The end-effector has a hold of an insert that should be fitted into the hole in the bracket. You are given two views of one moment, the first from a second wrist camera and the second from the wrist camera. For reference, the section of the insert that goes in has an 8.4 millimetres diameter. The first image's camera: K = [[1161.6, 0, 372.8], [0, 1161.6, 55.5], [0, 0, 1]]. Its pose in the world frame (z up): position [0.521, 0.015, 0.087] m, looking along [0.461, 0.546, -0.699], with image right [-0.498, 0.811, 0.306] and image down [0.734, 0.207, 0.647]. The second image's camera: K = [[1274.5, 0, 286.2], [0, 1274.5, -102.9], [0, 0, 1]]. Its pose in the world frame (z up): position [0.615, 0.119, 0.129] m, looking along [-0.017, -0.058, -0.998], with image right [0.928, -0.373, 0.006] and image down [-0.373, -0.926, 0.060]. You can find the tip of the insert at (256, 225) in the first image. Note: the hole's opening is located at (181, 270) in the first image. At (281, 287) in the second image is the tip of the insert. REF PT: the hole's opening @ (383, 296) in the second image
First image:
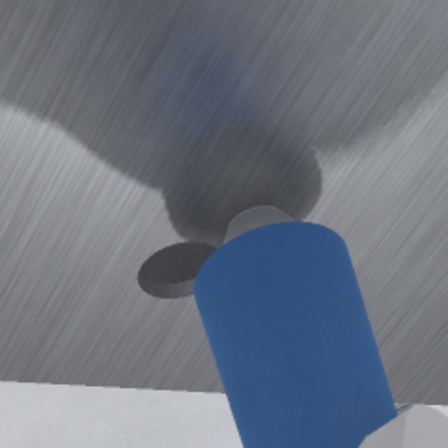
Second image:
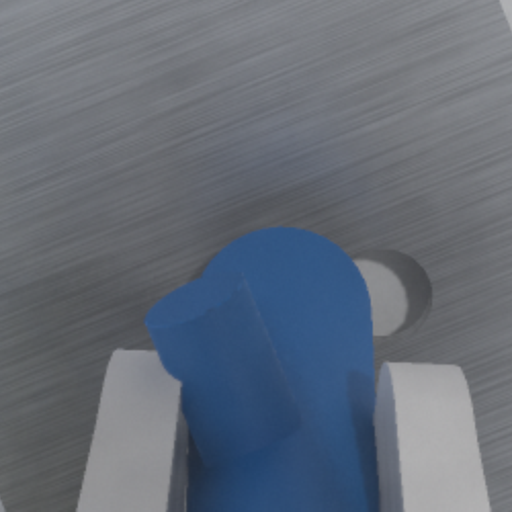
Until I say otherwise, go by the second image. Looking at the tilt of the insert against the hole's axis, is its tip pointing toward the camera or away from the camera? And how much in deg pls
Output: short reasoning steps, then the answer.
If it were straight, the insert would be seen about 20° from end-on
It's seen about 20° from end-on
Its back end leans 20 - 20 = 0°
Answer: 0°
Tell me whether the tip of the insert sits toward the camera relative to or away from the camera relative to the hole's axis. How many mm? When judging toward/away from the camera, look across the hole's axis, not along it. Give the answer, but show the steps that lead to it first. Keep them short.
The second image: tip at (281, 287), hole at (383, 296)
The first image: tip at (256, 225), hole at (181, 270)
Let g be the gap along the axis, d the offset away from the second image's camera, and s the offset to the right in the second image
s ≈ -9.8 mm
In the second image it looks -2.8 mm out along the axis: 0.36 g + 0.93 d + 0.1 s = -2.8
In the first image it looks -2.5 mm out along the axis: 0.79 g - 0.46 d + 0.4 s = -2.5
Solving: g = 0.5 mm, d = -2.2 mm
Answer: Toward, 2.2 mm
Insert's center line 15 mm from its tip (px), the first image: (292, 339)
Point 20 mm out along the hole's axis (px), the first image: (220, 430)
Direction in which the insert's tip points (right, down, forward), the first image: [-0.31, -0.65, 0.70]
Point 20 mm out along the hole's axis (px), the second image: (404, 388)
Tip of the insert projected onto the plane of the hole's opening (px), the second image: (281, 285)
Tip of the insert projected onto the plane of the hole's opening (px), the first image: (255, 222)
